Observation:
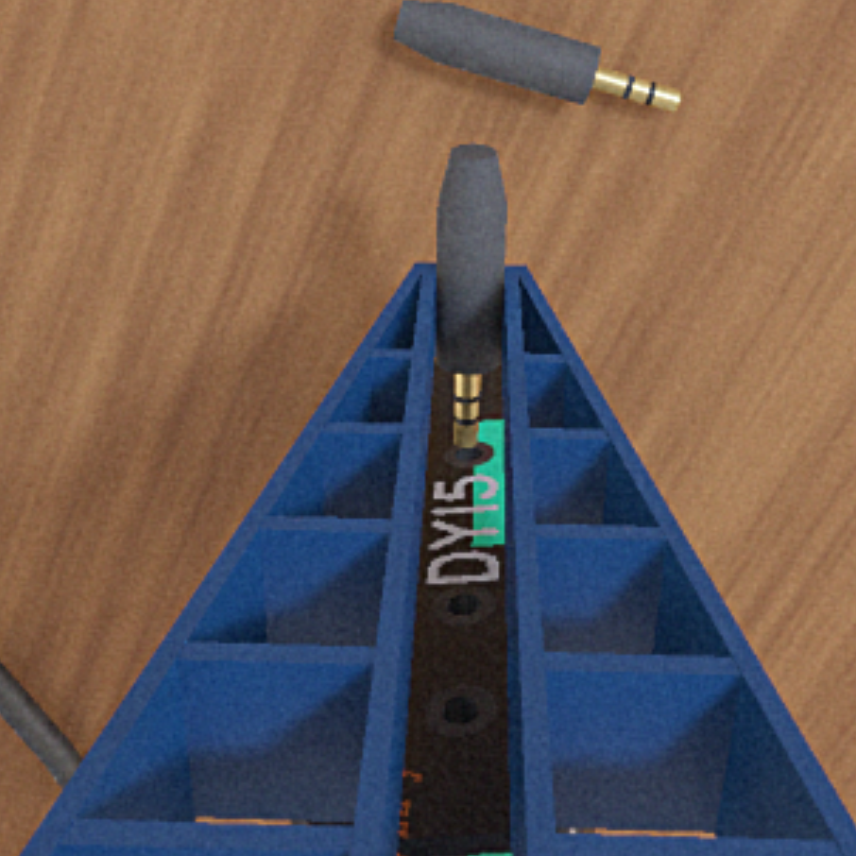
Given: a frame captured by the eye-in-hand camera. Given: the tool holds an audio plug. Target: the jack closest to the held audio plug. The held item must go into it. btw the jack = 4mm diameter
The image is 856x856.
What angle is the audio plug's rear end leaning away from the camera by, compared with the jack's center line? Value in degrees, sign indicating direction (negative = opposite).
-5.0
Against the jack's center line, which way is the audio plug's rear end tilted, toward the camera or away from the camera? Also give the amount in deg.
toward, 5.0°
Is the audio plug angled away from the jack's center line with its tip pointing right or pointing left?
left
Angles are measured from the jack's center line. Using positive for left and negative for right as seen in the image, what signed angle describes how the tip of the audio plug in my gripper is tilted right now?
6.6°
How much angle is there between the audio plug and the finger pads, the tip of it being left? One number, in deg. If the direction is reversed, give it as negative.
0.0
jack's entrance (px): [469, 454]
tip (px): [465, 443]
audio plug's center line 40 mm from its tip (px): [472, 181]
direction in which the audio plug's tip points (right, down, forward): [-0.02, 0.89, 0.45]
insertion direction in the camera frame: [0.09, 0.92, 0.37]
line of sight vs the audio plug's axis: 55.7°
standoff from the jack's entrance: 1 mm
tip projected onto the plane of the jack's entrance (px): [466, 452]
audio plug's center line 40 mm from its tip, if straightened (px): [436, 174]
